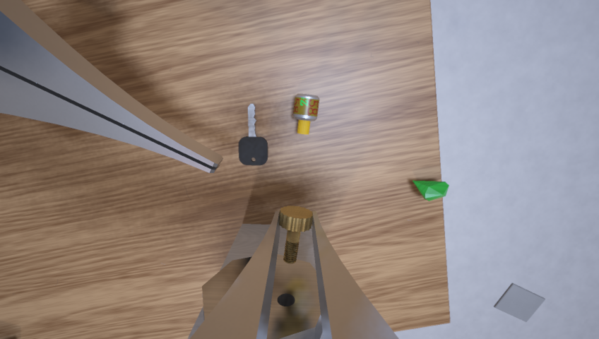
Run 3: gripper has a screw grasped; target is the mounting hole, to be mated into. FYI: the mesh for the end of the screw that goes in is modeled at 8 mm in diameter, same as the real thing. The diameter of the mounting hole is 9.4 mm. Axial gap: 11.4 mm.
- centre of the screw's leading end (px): (289, 260)
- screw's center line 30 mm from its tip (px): (296, 212)
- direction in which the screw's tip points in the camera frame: [-0.14, 0.97, 0.20]
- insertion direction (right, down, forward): [-0.04, 0.97, 0.23]
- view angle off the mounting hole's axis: 50°
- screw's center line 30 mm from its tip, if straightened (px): (291, 212)
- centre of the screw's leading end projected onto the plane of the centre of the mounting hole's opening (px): (289, 277)
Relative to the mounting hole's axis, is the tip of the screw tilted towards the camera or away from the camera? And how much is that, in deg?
towards, 2°
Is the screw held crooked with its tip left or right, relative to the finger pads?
left
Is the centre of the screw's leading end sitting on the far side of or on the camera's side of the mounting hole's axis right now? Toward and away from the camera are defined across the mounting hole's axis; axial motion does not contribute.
far side
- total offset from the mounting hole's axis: 18.6 mm
